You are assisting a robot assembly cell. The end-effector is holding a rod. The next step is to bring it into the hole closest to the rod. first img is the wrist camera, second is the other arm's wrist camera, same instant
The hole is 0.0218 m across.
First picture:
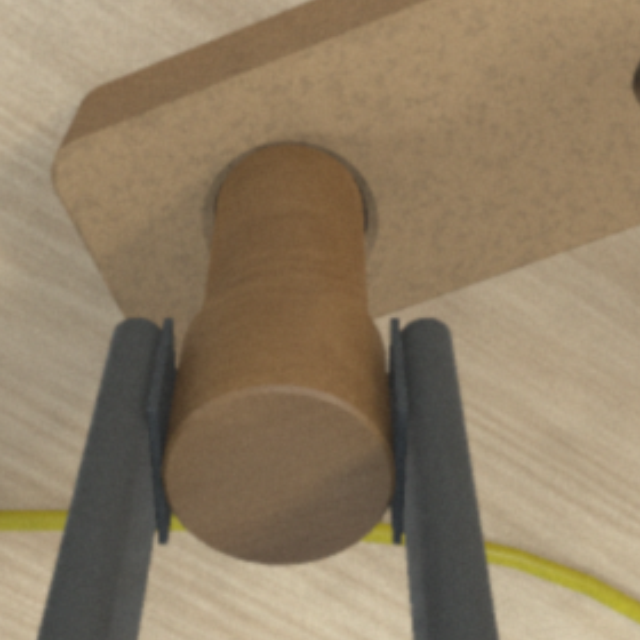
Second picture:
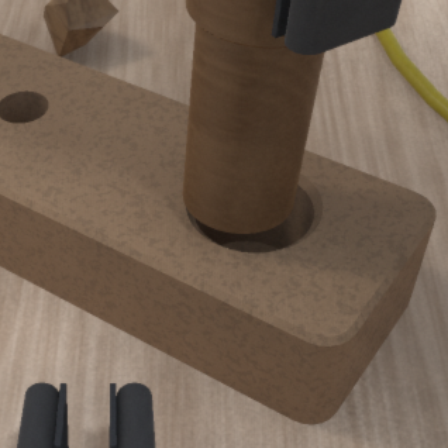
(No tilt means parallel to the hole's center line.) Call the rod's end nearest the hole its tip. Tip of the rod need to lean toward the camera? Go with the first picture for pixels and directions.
No

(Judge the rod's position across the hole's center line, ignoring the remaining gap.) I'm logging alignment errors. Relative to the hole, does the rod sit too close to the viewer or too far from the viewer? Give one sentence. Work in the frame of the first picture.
It sits too close to the viewer.

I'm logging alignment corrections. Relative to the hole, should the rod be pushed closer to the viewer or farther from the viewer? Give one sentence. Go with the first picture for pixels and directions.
It should be pushed farther from the viewer.

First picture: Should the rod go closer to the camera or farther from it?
Farther
